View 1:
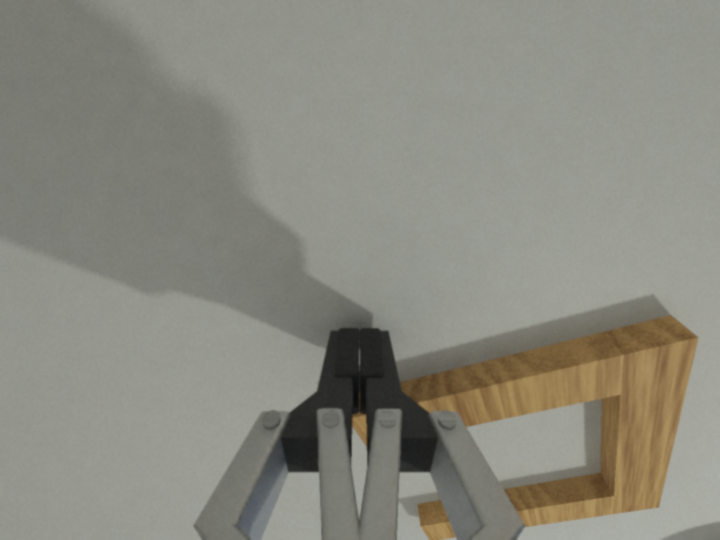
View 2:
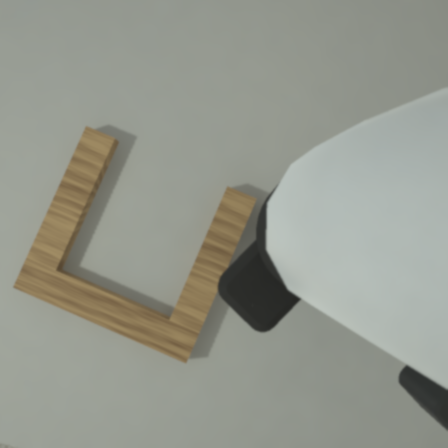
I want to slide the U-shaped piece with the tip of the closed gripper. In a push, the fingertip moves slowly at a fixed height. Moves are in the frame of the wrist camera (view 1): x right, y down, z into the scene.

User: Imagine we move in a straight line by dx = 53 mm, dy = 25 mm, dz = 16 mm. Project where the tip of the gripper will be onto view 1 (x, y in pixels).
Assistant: (489, 399)

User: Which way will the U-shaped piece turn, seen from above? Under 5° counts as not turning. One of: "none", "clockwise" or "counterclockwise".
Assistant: none

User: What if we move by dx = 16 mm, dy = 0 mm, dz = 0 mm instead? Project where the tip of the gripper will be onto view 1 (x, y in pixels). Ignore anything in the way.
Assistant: (404, 347)

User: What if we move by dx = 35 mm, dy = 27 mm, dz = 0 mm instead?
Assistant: (455, 421)

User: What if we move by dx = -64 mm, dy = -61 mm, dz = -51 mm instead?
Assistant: (45, 107)

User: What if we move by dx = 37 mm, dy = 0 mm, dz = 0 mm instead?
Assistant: (462, 347)
